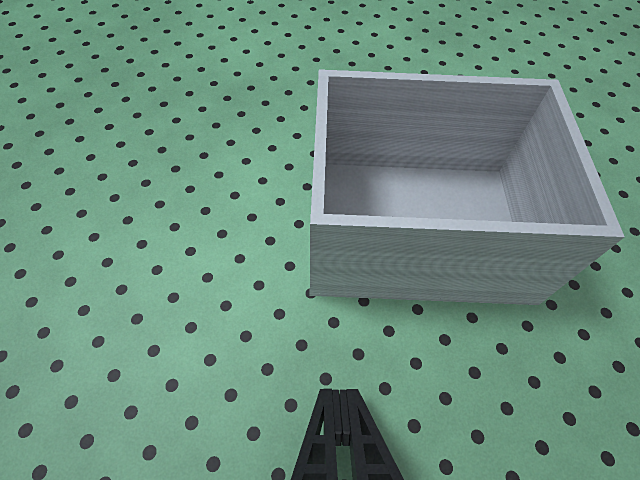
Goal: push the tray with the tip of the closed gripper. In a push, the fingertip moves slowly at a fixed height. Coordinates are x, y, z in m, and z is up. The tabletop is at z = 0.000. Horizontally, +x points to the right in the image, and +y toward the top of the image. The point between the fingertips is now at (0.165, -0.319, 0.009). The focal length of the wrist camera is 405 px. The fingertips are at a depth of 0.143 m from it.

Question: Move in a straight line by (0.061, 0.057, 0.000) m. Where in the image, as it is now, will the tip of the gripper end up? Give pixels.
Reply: (476, 255)

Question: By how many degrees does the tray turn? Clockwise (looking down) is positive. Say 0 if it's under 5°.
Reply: -21

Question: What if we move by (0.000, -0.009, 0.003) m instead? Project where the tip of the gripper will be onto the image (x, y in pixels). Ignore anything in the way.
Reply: (339, 422)

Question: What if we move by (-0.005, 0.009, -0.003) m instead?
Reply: (324, 370)

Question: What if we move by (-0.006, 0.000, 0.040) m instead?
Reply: (327, 366)
